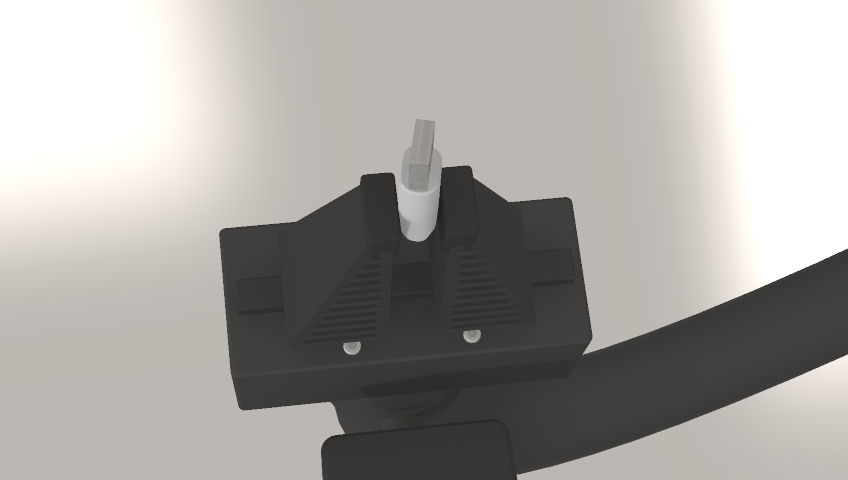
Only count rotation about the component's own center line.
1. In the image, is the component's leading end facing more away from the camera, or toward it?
Toward
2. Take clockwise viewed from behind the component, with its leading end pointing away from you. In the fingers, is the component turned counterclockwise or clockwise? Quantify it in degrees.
Counterclockwise, 14 deg
